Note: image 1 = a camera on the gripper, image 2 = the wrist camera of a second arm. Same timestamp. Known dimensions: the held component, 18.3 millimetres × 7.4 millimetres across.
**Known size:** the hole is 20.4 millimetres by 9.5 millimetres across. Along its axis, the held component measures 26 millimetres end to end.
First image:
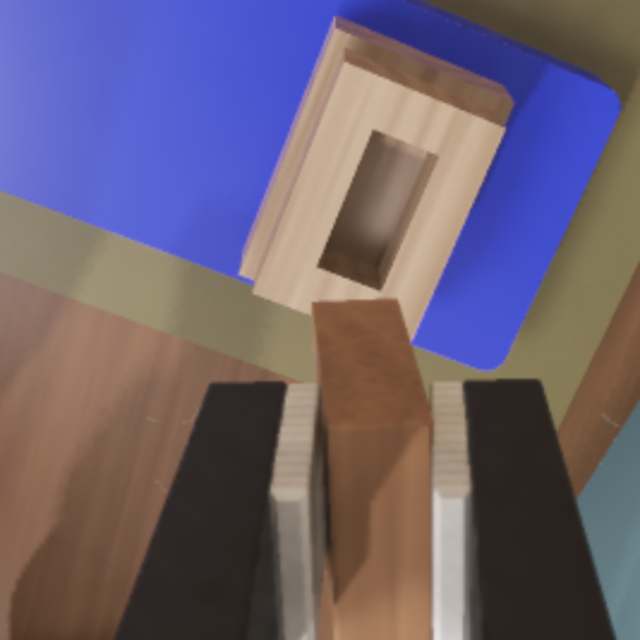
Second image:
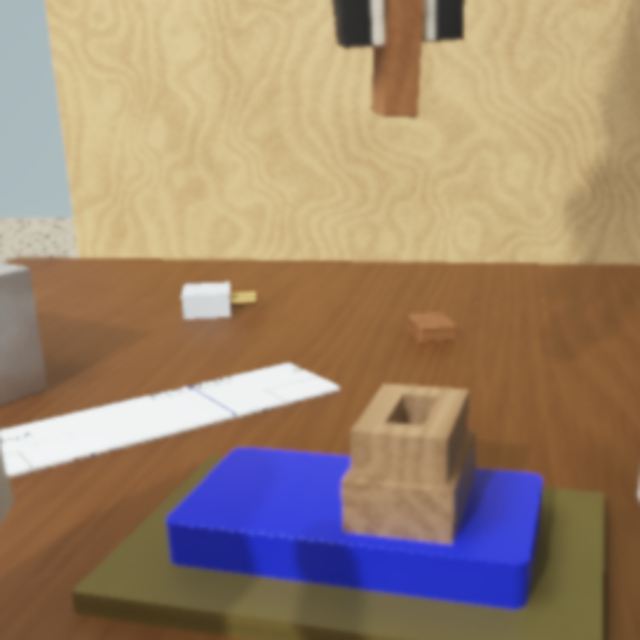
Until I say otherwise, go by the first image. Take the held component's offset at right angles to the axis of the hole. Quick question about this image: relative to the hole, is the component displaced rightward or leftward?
It's displaced leftward.
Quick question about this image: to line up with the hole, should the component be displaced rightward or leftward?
It should be displaced rightward.
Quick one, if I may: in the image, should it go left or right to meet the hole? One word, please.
right
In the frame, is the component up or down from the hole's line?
It's up from the line in the frame.
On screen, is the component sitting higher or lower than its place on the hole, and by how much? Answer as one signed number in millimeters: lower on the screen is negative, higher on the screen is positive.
+2 mm
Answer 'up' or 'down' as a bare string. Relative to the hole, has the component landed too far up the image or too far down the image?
up
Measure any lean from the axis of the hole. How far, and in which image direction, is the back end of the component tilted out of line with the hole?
3° to the right
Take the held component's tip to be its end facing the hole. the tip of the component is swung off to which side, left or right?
left
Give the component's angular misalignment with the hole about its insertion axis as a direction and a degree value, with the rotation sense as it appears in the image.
anticlockwise 23 deg
